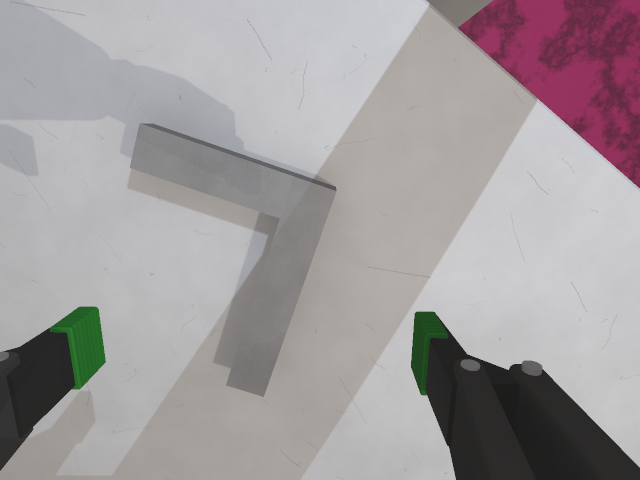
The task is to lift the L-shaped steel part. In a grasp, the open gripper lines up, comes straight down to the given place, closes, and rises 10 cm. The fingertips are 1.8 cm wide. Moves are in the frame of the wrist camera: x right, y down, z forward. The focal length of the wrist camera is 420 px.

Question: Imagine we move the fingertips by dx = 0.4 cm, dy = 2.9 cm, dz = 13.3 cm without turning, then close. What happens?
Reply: It swings in the fingers, since they grip too far from its center of mass.
